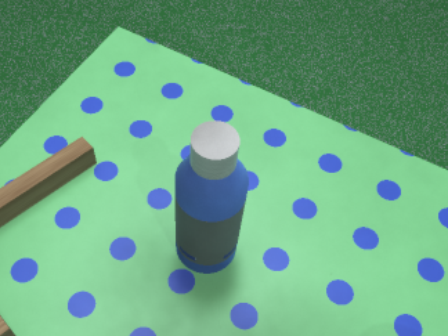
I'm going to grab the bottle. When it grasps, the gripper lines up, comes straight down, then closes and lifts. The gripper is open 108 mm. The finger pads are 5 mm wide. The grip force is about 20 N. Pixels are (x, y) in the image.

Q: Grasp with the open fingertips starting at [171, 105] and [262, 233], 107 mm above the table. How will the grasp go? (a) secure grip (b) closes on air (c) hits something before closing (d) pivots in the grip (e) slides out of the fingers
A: a
